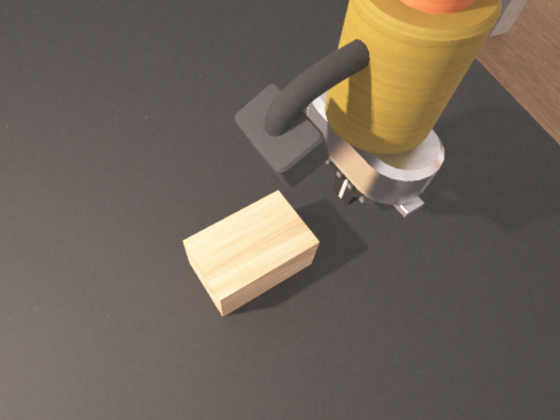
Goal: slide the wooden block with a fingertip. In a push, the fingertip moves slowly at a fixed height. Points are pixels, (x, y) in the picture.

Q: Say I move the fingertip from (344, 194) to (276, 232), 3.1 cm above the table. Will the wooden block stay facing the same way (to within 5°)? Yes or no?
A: Yes
